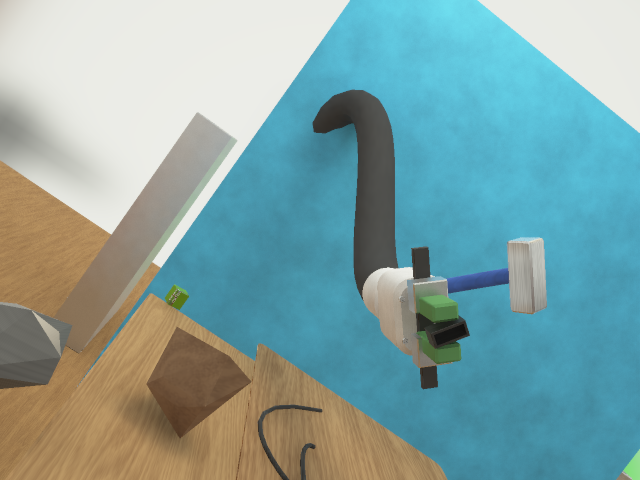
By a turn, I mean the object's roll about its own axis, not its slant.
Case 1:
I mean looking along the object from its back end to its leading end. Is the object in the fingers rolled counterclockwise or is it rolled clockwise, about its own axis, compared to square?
clockwise
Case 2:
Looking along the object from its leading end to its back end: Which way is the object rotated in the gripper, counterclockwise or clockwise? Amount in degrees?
counterclockwise, 14°
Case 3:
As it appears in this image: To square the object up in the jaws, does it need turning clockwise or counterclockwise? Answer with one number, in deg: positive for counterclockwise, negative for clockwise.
-14
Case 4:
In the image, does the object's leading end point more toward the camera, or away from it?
toward
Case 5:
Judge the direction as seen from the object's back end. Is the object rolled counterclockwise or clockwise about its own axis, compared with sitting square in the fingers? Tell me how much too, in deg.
clockwise, 14°
